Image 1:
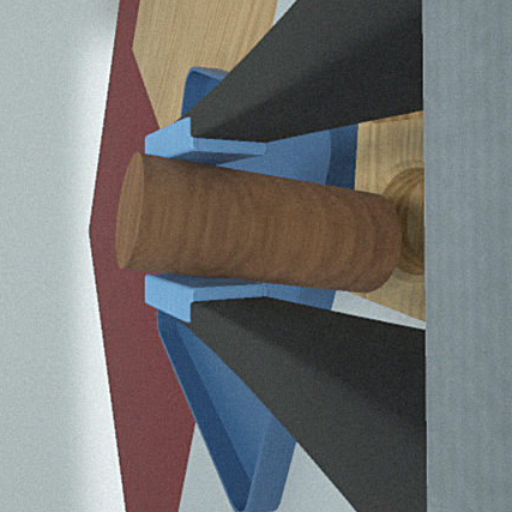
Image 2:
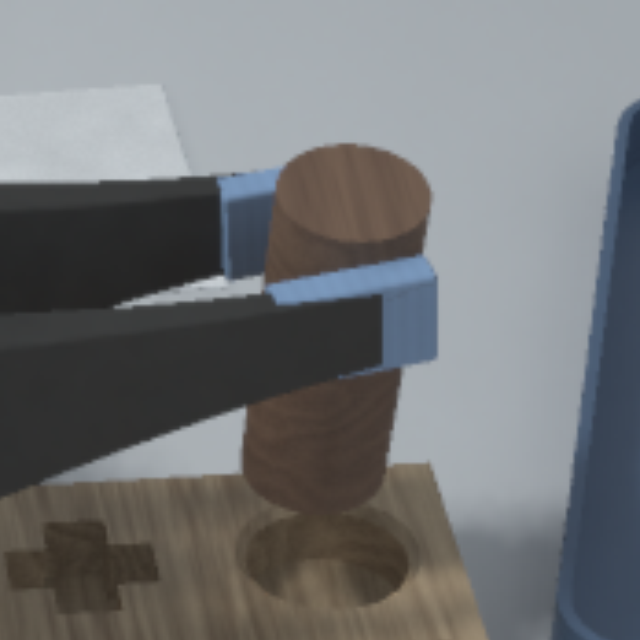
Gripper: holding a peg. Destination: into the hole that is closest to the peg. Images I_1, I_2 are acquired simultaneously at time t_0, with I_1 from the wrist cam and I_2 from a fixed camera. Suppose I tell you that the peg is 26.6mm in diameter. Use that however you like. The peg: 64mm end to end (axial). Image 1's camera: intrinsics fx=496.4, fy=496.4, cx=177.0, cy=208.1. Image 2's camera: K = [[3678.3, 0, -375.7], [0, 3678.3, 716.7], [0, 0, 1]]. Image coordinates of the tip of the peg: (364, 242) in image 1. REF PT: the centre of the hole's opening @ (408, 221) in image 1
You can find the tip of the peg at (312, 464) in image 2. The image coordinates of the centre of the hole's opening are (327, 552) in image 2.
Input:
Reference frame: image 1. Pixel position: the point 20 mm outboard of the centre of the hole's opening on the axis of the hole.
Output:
(347, 221)
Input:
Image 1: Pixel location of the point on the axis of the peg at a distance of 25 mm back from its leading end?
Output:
(281, 231)
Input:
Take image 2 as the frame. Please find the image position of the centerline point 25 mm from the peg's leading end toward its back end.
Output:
(328, 363)
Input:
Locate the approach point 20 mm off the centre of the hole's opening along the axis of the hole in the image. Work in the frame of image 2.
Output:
(335, 465)
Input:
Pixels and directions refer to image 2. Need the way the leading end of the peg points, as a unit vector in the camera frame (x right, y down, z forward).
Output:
[0.03, 0.68, 0.73]
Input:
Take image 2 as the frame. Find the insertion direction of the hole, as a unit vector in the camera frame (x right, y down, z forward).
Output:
[0.05, 0.77, 0.64]
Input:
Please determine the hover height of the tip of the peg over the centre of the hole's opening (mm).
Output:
16.4
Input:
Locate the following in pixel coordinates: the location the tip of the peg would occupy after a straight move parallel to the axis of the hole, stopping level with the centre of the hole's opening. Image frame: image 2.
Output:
(306, 536)
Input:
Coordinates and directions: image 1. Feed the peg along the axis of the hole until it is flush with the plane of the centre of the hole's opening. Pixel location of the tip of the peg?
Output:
(414, 241)
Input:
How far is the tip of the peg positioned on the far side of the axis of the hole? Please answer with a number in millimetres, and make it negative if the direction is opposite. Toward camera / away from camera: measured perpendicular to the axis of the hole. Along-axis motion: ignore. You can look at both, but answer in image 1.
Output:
-2.3
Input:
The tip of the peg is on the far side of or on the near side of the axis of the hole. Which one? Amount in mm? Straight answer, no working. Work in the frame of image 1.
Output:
2.3 mm to the near side
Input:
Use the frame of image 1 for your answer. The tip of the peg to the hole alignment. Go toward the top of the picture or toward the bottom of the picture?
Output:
Up
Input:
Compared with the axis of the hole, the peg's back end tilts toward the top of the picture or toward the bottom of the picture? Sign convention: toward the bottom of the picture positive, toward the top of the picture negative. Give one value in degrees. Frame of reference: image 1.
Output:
-7
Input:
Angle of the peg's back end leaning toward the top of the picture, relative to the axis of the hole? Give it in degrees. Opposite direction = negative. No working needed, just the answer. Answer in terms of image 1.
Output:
7
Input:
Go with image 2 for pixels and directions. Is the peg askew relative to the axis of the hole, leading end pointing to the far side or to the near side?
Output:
Far side
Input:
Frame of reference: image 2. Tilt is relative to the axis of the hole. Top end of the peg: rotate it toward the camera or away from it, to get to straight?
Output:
Away
